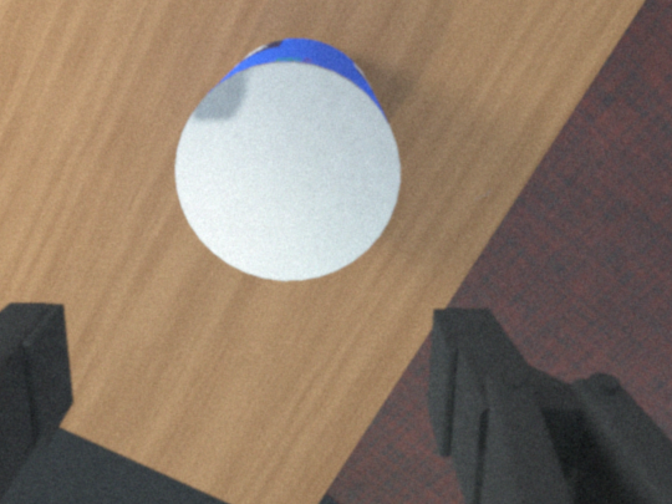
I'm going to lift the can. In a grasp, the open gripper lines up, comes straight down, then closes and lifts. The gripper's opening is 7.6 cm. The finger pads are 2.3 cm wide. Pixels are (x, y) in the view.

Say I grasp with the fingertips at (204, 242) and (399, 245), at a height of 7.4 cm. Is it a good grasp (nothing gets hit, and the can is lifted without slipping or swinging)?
No
